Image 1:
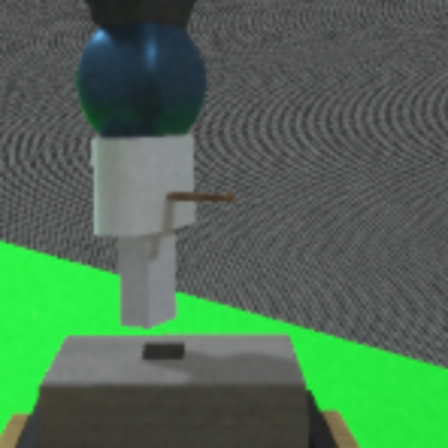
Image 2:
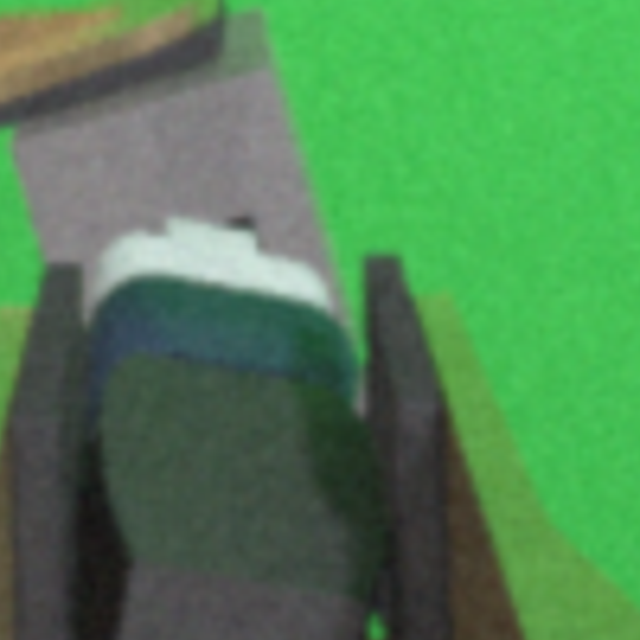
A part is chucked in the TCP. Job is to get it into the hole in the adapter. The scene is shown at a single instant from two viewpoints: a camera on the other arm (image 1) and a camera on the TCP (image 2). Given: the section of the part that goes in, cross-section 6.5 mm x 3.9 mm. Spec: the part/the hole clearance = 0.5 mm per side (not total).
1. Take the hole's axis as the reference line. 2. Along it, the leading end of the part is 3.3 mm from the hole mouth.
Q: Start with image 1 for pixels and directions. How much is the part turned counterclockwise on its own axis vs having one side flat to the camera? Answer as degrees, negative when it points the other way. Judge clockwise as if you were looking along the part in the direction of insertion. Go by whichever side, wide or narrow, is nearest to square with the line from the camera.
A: -31
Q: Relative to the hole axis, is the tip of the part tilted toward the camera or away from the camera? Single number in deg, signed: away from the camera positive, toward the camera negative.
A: -1
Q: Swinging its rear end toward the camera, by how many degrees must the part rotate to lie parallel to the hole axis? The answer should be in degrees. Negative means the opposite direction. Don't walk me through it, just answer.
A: 1
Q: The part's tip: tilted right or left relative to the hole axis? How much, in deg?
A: Right, 1 degree
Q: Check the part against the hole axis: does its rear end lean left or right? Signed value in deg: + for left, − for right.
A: 1
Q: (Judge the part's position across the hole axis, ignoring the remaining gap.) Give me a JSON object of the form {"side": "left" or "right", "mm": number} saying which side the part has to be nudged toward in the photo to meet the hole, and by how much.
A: {"side": "right", "mm": 1.7}
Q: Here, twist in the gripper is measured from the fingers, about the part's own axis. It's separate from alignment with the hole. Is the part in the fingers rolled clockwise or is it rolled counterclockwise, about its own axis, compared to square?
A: Clockwise
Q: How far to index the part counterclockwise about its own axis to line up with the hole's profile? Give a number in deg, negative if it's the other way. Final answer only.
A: 27
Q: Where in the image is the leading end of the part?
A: (148,322)
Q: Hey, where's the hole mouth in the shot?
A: (163,351)
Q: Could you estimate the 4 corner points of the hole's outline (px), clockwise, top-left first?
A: (144,343), (184,343), (183,359), (141,359)
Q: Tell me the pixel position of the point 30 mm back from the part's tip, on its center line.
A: (143,65)
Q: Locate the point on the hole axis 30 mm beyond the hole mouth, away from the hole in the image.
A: (160,93)
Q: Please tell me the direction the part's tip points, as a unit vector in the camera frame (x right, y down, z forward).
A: [0.02, 1.00, -0.06]
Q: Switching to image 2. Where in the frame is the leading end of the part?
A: (207,250)
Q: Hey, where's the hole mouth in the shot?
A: (214,258)
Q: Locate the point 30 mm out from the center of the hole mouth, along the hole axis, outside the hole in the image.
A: (216,408)
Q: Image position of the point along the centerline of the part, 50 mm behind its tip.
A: (228,532)
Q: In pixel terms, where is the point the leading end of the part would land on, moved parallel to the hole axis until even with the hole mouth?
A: (207,237)
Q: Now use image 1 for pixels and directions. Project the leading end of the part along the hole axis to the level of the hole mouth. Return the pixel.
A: (149,351)
